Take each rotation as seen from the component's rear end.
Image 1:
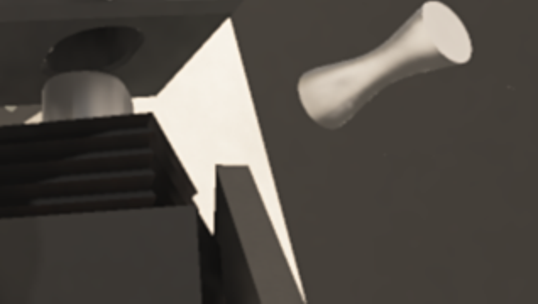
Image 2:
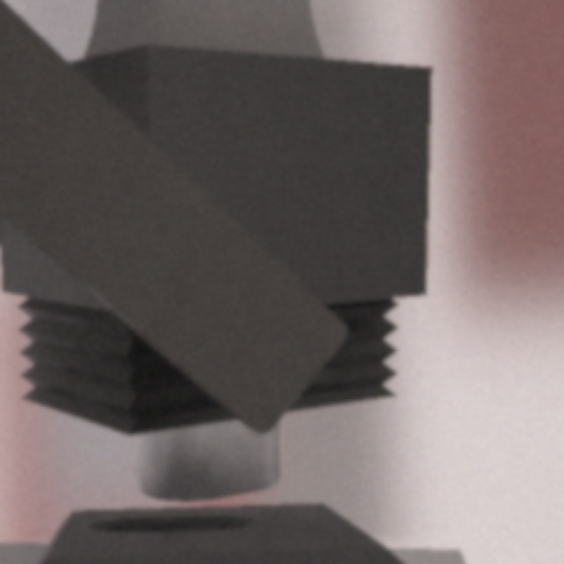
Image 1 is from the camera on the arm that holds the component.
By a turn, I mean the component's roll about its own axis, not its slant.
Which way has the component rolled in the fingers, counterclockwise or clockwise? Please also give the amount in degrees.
counterclockwise, 16°

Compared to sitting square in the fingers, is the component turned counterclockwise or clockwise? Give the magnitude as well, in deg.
counterclockwise, 16°
